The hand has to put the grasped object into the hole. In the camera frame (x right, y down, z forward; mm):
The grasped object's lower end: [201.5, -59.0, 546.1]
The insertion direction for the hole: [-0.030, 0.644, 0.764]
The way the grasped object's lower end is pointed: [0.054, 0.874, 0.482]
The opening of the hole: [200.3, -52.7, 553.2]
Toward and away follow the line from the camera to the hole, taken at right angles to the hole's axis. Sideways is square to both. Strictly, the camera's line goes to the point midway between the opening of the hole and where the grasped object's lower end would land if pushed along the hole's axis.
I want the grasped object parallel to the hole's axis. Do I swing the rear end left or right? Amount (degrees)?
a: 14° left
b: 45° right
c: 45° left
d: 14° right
d
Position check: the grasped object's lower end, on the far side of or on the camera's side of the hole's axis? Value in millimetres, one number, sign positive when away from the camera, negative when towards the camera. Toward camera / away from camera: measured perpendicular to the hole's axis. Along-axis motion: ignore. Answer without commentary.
0.7
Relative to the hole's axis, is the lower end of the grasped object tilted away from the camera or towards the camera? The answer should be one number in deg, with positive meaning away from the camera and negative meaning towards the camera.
-17
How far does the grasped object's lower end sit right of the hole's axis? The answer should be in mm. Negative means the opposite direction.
0.8
